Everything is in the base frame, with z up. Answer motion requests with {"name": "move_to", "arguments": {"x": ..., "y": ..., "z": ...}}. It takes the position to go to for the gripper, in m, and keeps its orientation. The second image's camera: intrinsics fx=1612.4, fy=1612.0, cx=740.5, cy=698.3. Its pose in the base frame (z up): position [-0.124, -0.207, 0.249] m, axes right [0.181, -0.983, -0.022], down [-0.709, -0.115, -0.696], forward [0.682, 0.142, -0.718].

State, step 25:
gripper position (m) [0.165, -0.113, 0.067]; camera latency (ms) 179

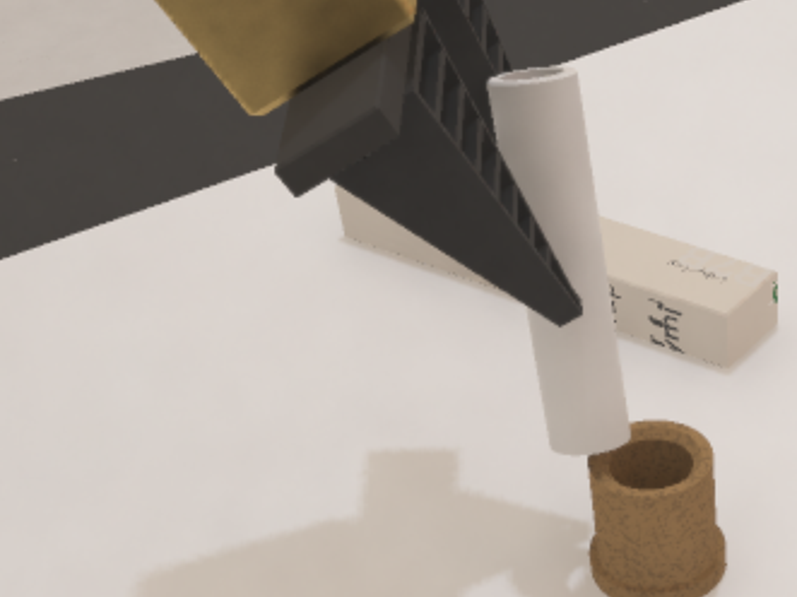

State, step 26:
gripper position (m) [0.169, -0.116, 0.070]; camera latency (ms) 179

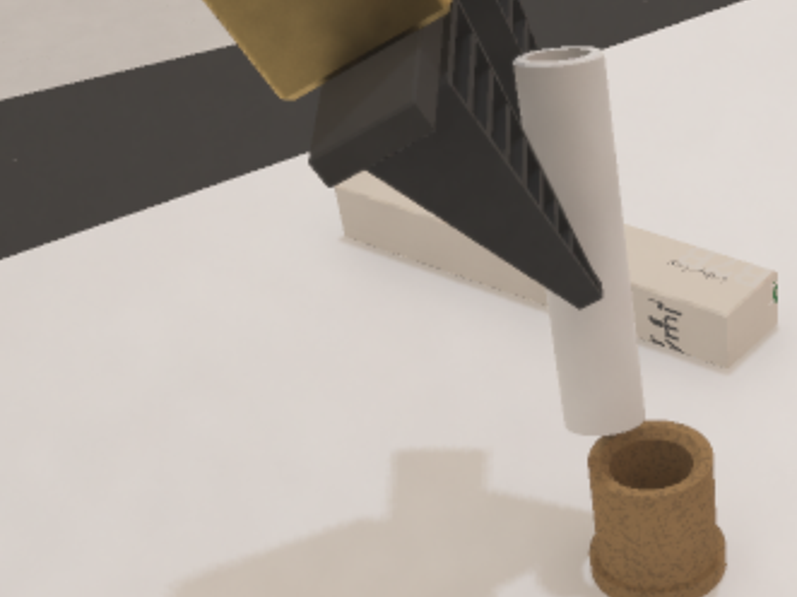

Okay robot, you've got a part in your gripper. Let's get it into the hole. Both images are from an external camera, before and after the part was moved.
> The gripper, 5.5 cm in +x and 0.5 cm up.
{"name": "move_to", "arguments": {"x": 0.224, "y": -0.116, "z": 0.075}}

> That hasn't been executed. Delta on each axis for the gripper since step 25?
[0.004, -0.003, 0.003]

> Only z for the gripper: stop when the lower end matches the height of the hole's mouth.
{"name": "move_to", "arguments": {"x": 0.169, "y": -0.116, "z": 0.065}}

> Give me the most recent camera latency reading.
179 ms
